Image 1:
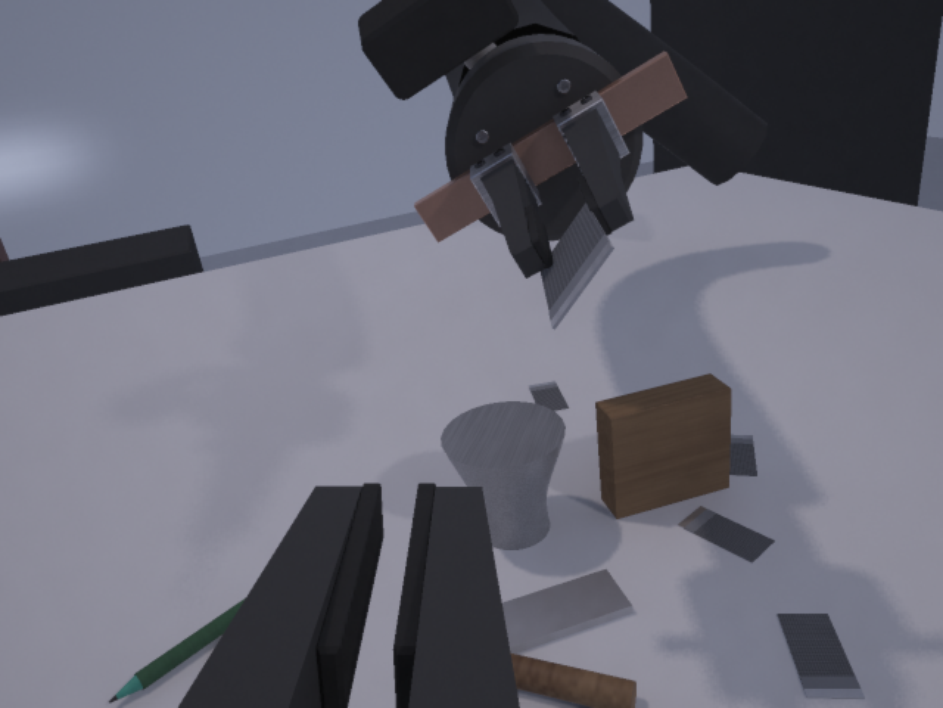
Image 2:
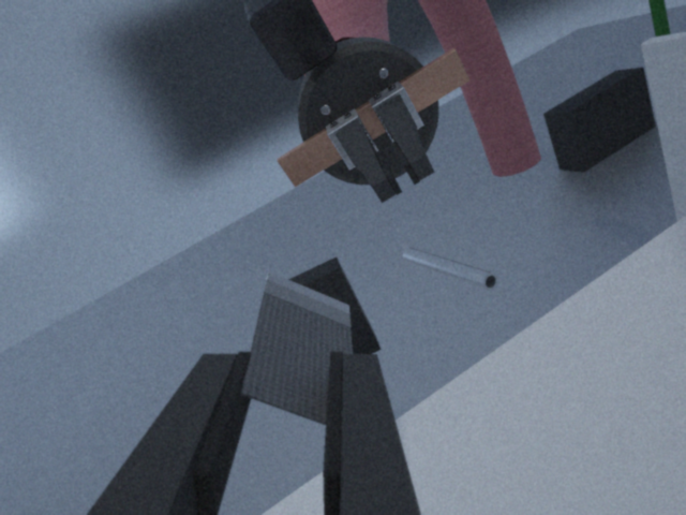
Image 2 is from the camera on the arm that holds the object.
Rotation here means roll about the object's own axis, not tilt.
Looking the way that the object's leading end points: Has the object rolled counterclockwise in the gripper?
no

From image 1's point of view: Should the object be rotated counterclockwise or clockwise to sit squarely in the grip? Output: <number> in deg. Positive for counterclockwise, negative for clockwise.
-27

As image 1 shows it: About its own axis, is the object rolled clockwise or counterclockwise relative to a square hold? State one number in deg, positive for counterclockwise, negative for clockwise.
27
